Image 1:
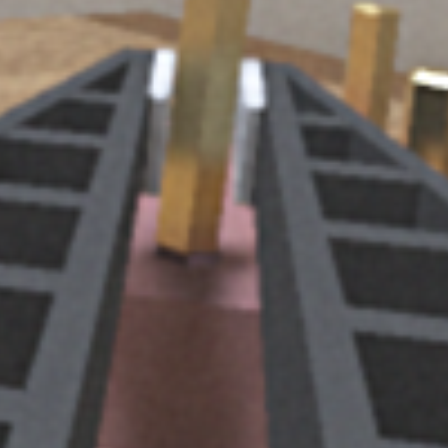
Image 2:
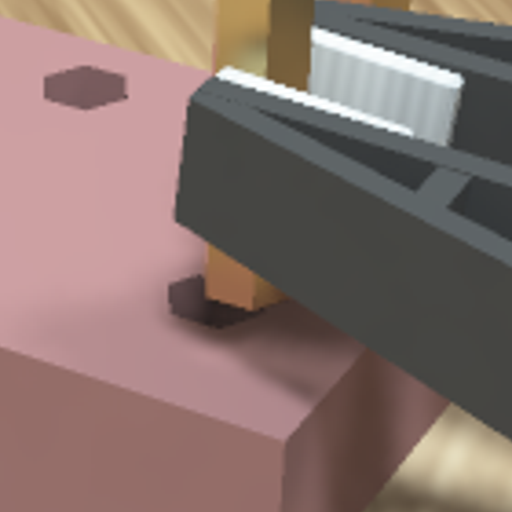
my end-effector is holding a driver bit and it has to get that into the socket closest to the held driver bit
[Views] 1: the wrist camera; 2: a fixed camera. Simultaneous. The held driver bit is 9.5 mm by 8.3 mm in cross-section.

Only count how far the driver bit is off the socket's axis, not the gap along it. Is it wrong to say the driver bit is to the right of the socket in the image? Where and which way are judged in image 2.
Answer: No

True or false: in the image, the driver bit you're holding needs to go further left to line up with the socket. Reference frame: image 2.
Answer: True

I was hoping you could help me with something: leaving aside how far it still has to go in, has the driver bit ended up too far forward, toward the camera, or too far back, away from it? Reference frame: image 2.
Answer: forward

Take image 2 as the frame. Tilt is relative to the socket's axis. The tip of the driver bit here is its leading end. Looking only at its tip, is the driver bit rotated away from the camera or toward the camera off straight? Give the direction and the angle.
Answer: Toward the camera, 2°

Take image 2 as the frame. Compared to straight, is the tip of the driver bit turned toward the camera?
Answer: Yes

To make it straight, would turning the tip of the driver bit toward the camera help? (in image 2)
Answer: No
